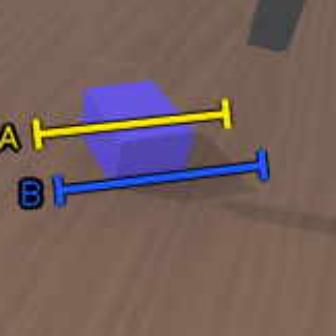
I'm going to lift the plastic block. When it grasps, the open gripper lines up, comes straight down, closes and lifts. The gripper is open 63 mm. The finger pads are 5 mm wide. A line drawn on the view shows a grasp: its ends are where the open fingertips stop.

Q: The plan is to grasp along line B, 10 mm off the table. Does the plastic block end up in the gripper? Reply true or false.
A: false
